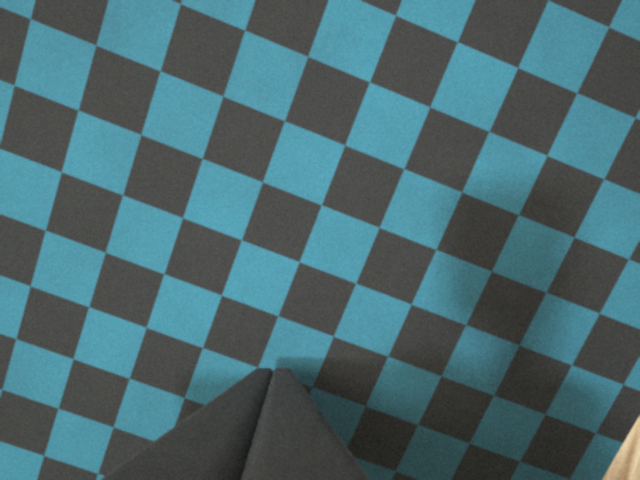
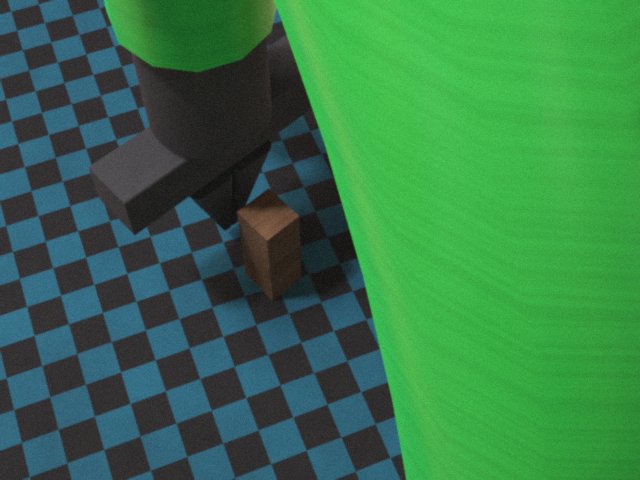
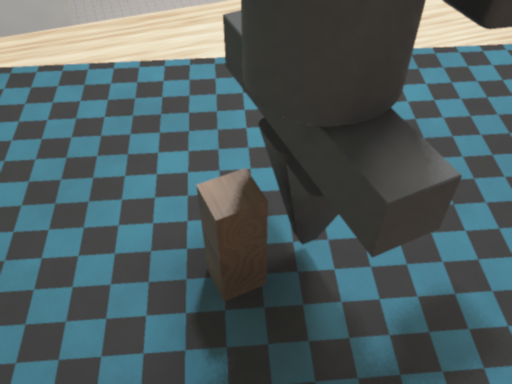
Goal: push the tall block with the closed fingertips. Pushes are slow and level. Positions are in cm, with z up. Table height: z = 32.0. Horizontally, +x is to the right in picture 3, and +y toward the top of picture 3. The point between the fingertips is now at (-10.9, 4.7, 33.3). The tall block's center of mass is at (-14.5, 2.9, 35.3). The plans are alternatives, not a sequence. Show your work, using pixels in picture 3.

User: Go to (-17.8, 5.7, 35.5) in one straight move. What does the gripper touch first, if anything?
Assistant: Path of the gripper's tip: (304, 235) to (169, 193)
Height above the table: 1.3 cm to 3.5 cm
After 1.9 cm, a finger hits the tall block at (262, 193).
Answer: The tall block

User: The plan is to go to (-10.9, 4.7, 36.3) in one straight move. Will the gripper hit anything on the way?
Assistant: Path of the gripper's tip: (304, 235) to (308, 196)
Height above the table: 1.3 cm to 4.3 cm
Nothing is in the way.
Answer: No

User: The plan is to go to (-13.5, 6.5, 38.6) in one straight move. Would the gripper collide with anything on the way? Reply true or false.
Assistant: Path of the gripper's tip: (304, 235) to (255, 136)
Height above the table: 1.3 cm to 6.6 cm
Nothing is in the way.
Answer: false
